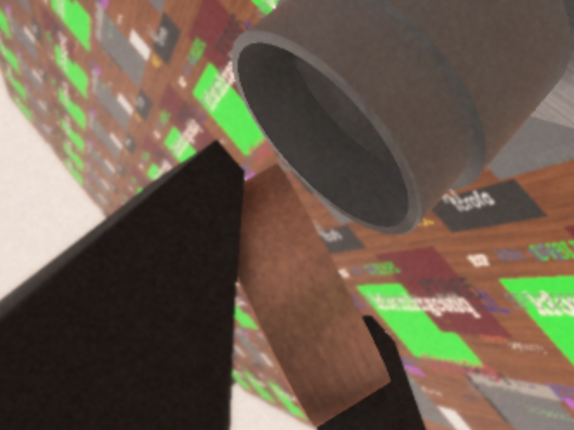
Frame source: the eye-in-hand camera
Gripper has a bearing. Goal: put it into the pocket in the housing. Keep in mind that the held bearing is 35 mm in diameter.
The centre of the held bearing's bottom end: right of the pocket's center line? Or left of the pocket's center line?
right
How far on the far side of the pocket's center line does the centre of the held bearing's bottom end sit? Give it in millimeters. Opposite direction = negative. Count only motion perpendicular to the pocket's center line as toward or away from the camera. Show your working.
Leading end at (329, 266), pocket at (315, 136)
Gap along the axis ≈ 9.9 mm
Pushed straight in, it lands at (370, 221)
Its miss has a component of 18.7 px farther from the camera
Scale that way ≈ 2.32 px/mm
Offset = 18.7 / 2.32 = 8.1 mm
=> +8.1
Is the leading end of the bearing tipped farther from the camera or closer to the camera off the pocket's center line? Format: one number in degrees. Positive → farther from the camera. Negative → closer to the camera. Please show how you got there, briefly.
If it were straight, the bearing would be seen about 74° from end-on
It's seen about 88° from end-on
Its back end leans 88 - 74 = 14° farther from the camera, so its leading end points closer to the camera
=> -14
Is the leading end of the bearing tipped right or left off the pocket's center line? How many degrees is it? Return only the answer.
right, 16 degrees
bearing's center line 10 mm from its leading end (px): (272, 299)
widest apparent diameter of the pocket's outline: 234 px
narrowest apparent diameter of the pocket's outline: 89 px
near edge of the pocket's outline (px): (345, 94)
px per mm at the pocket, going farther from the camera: 2.5
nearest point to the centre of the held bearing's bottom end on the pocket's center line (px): (270, 178)
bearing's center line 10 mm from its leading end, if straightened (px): (284, 315)
